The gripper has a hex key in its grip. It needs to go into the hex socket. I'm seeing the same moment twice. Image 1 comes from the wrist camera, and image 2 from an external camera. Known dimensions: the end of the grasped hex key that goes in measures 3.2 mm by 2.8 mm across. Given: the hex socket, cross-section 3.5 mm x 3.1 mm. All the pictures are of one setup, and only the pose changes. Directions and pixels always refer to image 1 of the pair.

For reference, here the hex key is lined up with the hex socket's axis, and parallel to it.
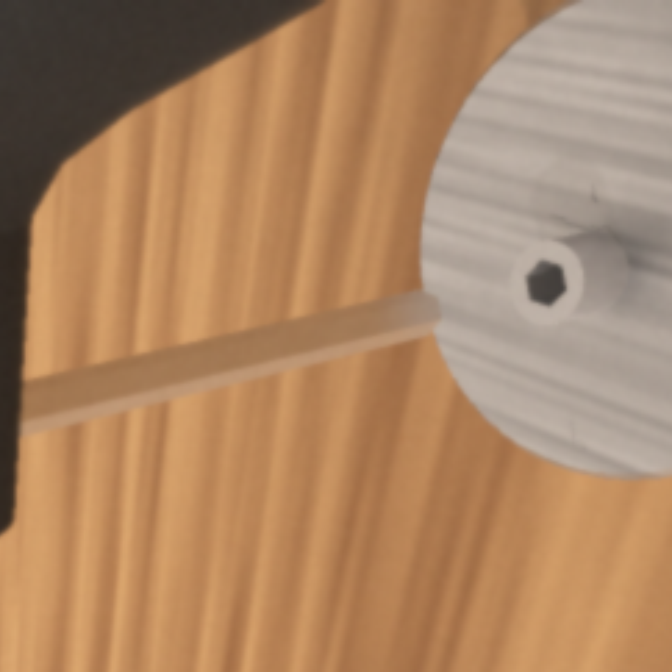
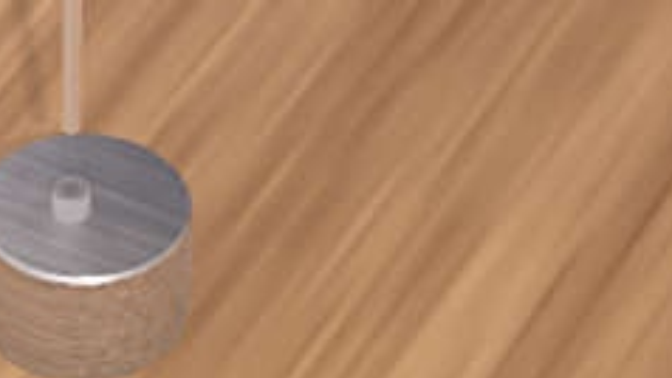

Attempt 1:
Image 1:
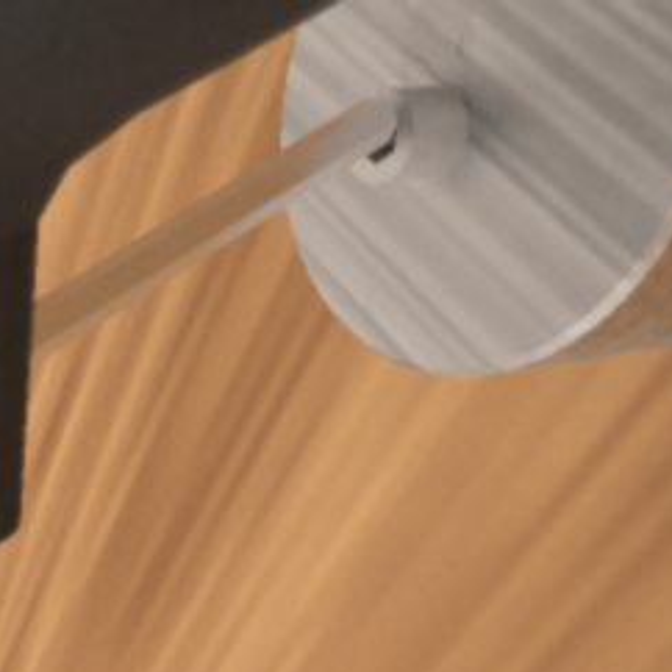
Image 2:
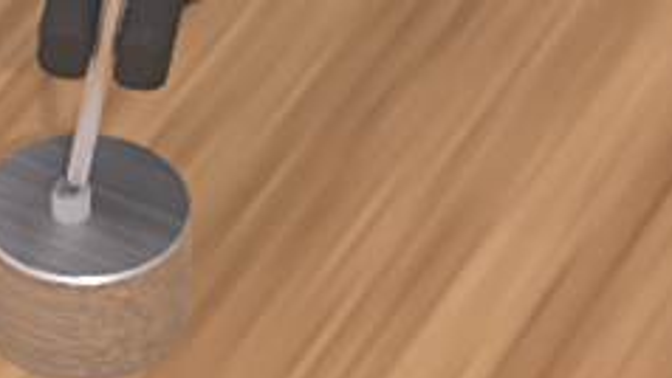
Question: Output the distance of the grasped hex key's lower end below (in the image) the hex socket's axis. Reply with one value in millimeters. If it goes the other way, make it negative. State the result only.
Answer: -1
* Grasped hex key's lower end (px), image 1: (379, 118)
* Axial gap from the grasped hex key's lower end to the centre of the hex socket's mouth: 1 mm

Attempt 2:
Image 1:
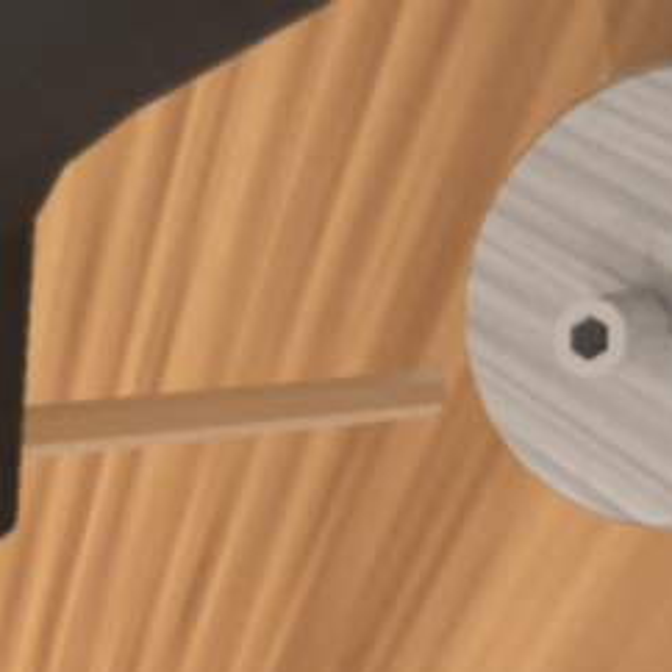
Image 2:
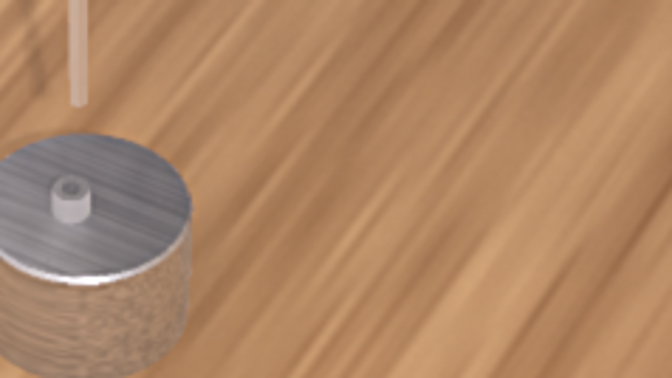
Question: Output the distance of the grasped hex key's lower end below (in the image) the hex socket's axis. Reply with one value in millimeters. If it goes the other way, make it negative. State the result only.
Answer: +1
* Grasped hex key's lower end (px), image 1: (432, 392)
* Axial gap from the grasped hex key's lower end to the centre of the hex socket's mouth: 18 mm

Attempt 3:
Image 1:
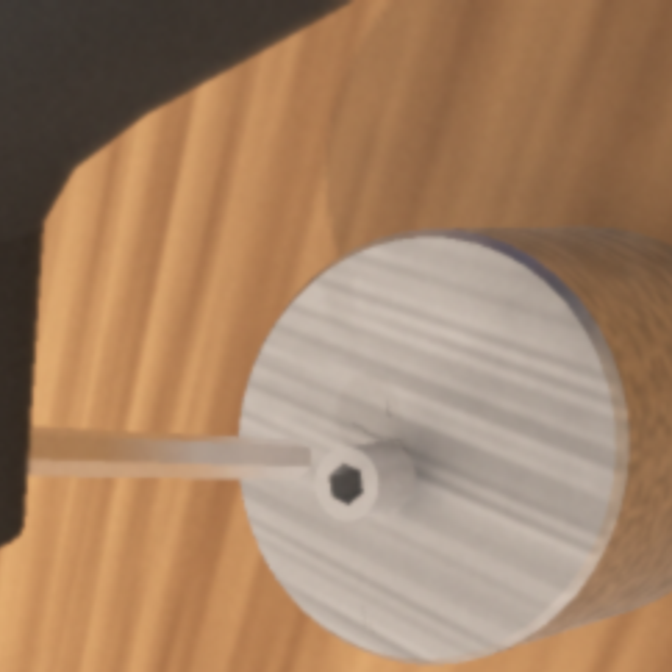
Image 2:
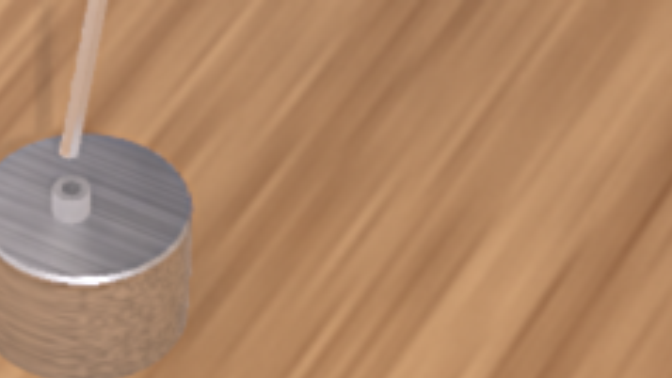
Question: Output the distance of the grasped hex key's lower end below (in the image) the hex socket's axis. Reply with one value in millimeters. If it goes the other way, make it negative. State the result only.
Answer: -3
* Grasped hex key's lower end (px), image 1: (296, 459)
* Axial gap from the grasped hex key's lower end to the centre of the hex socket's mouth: 5 mm

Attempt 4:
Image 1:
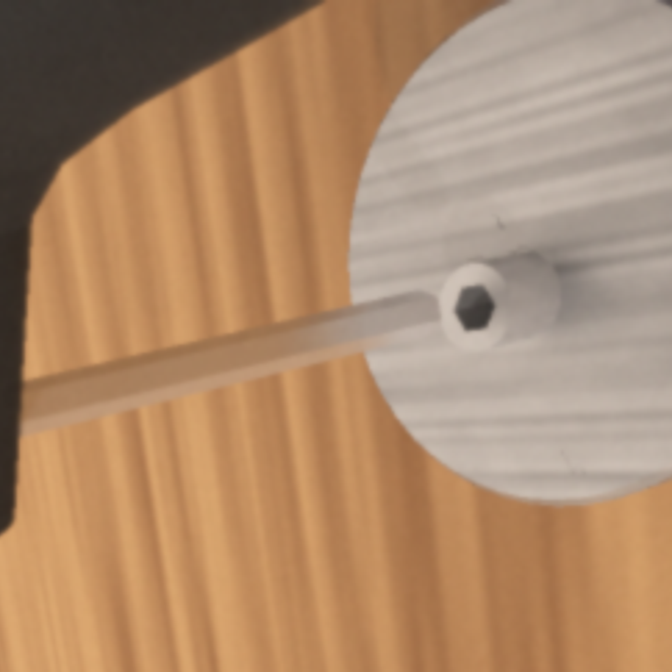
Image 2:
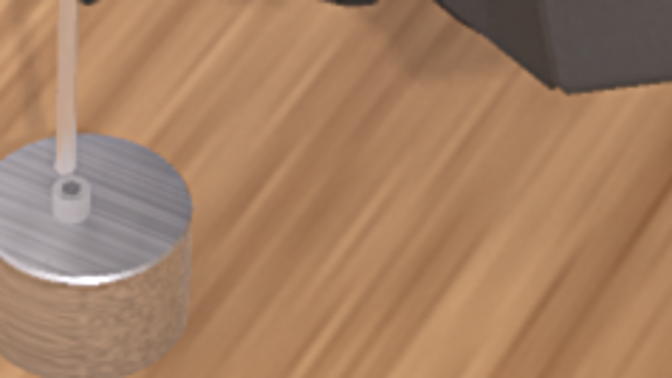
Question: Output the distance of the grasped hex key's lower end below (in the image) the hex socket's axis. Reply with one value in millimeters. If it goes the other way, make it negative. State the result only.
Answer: -1
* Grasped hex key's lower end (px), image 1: (425, 312)
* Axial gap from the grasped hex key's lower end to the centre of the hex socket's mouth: 3 mm
